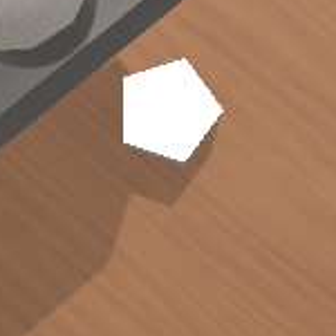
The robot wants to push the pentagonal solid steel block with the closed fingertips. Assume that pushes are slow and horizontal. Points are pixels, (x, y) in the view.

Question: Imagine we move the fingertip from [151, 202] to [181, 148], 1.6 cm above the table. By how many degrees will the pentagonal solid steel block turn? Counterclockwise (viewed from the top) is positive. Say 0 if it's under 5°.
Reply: 23
